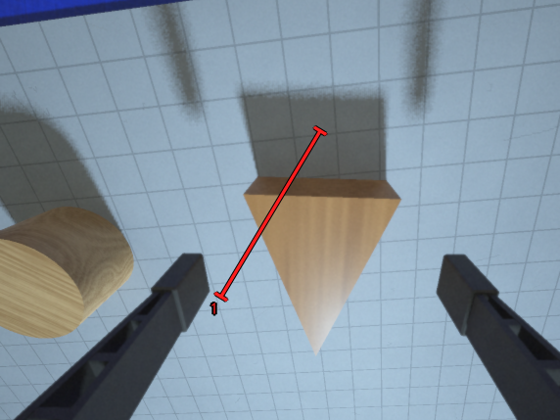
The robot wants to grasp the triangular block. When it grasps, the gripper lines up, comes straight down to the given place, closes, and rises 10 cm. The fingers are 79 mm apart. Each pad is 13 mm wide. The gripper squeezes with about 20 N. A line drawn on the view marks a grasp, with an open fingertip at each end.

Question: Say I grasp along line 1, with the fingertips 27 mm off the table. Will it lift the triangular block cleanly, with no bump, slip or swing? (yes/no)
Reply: no
